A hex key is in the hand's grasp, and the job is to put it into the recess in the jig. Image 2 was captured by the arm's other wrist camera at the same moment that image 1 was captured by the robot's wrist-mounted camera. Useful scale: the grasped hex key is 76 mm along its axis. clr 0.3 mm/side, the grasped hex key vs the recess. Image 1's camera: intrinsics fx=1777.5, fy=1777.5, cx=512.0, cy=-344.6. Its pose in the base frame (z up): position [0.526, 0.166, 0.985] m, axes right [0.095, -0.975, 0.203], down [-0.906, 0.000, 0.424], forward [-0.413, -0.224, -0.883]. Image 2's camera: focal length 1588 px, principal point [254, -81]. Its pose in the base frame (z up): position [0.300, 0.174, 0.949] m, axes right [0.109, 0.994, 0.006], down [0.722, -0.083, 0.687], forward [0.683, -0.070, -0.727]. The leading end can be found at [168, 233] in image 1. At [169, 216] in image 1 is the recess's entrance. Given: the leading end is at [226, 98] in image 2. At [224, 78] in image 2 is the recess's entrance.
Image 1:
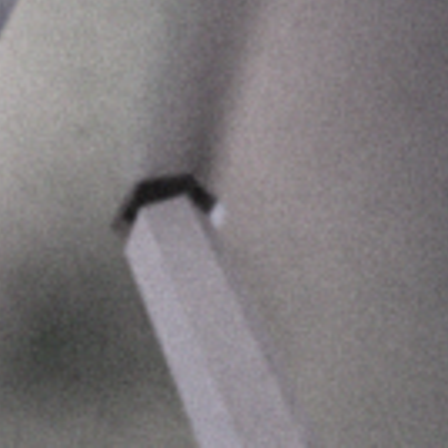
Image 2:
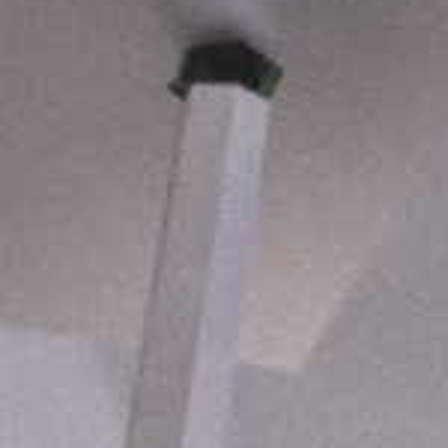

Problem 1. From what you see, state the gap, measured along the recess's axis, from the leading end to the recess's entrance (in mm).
2.3 mm
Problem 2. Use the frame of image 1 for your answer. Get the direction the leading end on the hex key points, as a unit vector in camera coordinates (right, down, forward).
[-0.38, -0.17, 0.91]
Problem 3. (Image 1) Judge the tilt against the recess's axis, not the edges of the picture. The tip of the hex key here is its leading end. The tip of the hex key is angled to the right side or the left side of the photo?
It is angled to the left side.
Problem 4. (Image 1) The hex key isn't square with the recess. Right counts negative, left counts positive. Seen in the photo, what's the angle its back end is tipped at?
-10°
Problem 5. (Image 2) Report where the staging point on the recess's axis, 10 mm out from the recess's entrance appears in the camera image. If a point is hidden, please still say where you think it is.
[223, 168]
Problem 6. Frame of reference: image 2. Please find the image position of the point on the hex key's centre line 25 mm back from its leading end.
[183, 379]
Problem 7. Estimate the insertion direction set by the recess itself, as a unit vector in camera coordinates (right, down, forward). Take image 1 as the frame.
[-0.20, -0.42, 0.88]
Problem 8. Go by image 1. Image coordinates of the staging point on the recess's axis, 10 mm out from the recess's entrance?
[173, 296]
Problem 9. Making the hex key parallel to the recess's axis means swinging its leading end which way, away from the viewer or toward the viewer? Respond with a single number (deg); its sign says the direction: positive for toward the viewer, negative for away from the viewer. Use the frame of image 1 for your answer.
15
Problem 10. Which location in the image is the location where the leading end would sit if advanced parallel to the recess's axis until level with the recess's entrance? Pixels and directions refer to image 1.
[167, 216]
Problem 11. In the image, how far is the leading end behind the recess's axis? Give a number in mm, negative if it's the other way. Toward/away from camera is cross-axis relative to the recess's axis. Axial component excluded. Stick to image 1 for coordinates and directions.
0.0
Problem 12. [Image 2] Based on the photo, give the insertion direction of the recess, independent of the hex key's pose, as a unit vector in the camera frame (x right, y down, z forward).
[-0.01, -0.69, 0.73]
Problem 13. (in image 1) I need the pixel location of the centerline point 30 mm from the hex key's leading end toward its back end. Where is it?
[249, 417]
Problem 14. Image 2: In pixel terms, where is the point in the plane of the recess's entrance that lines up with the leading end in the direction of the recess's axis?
[226, 78]
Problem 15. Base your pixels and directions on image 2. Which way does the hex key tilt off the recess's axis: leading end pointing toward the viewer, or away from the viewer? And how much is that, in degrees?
toward, 16°
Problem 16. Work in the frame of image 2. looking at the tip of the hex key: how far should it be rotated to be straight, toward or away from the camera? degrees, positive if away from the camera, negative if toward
+16°
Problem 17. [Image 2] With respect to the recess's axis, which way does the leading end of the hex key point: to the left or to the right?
right
